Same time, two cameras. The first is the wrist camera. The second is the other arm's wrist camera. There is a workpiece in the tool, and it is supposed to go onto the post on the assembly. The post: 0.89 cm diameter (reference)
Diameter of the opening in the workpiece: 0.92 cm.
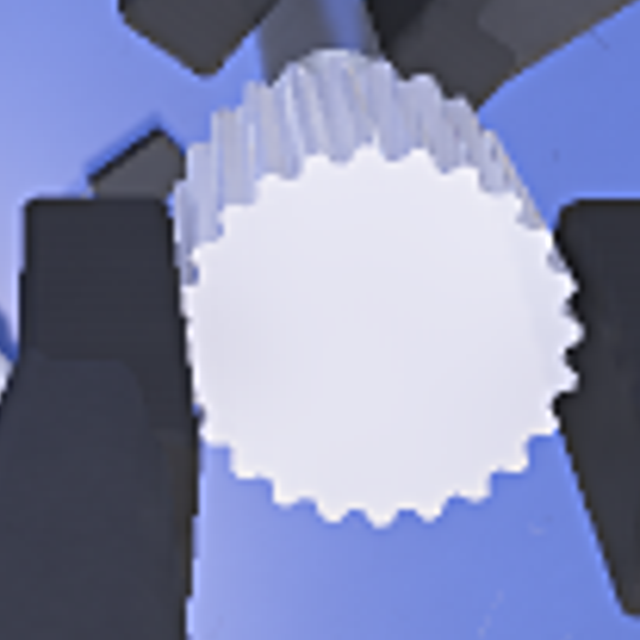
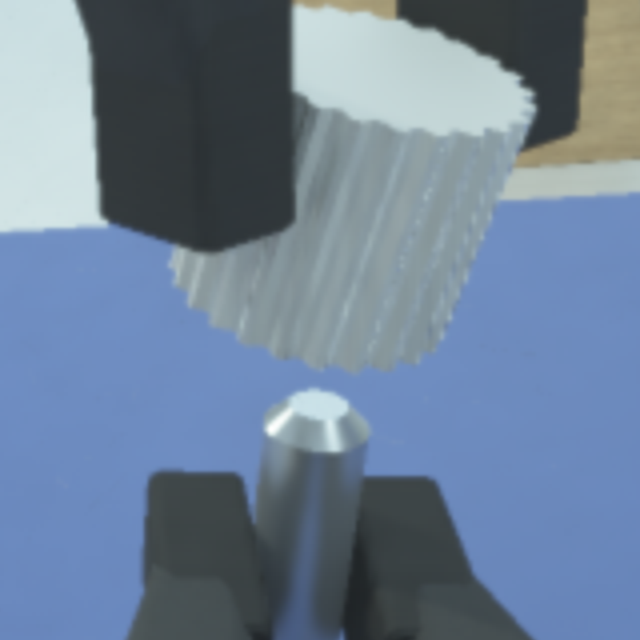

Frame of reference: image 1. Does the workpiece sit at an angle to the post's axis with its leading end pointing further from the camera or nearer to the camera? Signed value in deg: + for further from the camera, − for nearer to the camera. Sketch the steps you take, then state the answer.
Leading end at (343,224)
20 mm back along its center line: (373,336)
If it were straight, that would be at (386,395)
The difference has a component of 56.7 px nearer to the camera
At about 14.6 px/mm, that's 56.7 / 14.6 = 3.9 mm
Its rear end leans asin(3.9 / 20) = 11° that way, so its leading end points further from the camera
=> 11
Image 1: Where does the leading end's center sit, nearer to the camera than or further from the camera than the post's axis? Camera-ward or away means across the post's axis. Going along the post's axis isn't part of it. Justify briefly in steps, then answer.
Image 1: leading end at (343,224), post at (335,119)
Image 2: leading end at (306,291), post at (318,404)
Let g be the gap along the axis, d the offset away from image 1's camera, and s the offset to the right in image 1
s ≈ -1.3 mm
In image 1 it looks 7.0 mm out along the axis: 0.47 g + 0.89 d + 0.01 s = 7.0
In image 2 it looks 9.3 mm out along the axis: 0.88 g + 0.2 d - 0.44 s = 9.3
Solving: g = 9.2 mm, d = 3.0 mm
=> further
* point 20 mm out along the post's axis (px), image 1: (374,265)
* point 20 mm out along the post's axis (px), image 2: (346,184)
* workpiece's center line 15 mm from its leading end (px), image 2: (359,130)
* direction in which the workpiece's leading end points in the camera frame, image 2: [-0.14, 0.81, 0.56]
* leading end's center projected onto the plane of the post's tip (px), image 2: (295,388)
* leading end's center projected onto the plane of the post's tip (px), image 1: (327,158)
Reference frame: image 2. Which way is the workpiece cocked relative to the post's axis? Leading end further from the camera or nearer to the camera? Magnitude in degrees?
5° further
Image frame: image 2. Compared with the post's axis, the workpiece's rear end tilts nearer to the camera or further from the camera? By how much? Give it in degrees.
5° nearer
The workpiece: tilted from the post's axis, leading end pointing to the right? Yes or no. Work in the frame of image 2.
no
